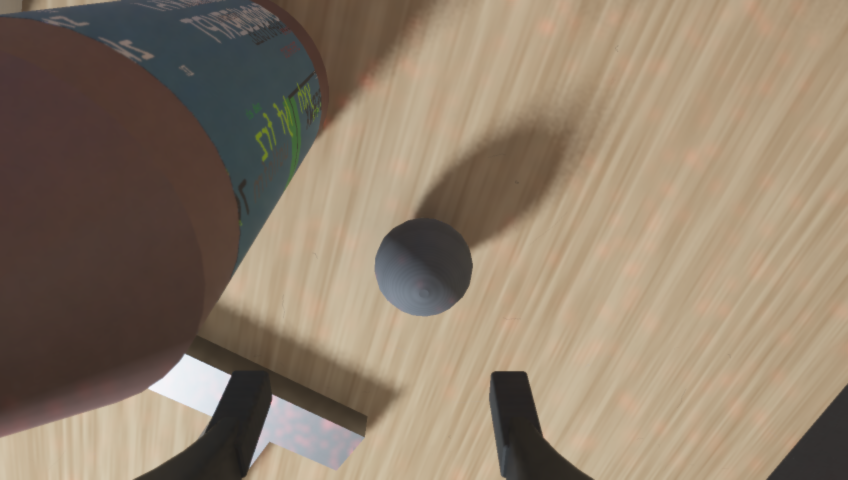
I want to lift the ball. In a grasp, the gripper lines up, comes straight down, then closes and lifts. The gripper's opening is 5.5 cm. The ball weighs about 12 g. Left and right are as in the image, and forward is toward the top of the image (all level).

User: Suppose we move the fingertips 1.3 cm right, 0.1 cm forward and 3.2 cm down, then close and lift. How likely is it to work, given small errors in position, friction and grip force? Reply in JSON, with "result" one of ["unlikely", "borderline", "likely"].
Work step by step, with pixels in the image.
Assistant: Open fingertips: [339, 309] and [520, 310]
Their height above the table: 4.1 cm
Way in: clear.
Between the pads: nothing. They close 0.7 cm short of it.
Answer: {"result": "unlikely"}

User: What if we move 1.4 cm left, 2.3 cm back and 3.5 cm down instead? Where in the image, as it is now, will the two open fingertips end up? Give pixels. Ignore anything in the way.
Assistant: [264, 364] and [431, 364]

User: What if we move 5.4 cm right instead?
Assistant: [487, 384] and [704, 385]
